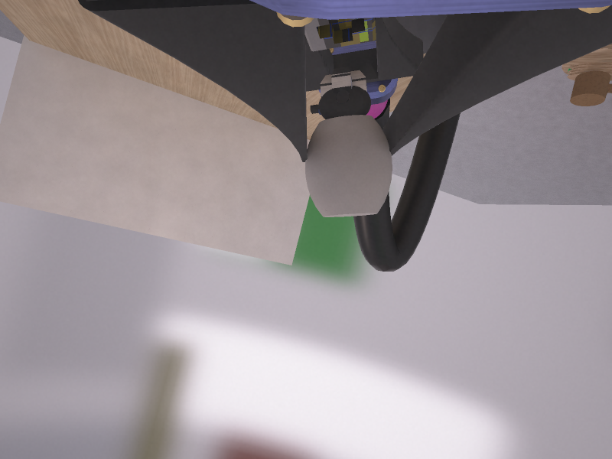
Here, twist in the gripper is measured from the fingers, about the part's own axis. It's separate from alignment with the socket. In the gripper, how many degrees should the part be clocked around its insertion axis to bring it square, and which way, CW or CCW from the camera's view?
12° CW

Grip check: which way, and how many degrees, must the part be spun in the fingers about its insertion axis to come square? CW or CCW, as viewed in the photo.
CW 12°
